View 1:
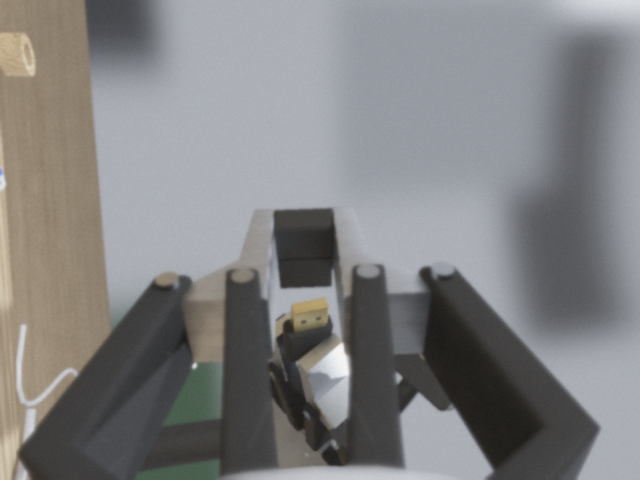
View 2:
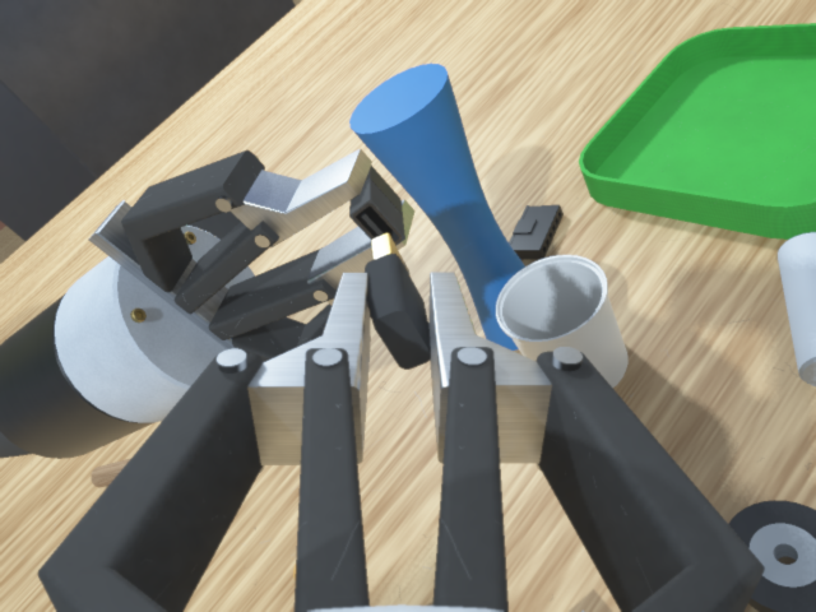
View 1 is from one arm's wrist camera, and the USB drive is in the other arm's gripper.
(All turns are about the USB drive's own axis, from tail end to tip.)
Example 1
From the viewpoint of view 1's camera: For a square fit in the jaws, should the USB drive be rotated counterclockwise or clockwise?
counterclockwise

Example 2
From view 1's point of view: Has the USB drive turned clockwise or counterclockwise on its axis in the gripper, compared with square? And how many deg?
clockwise, 24 degrees
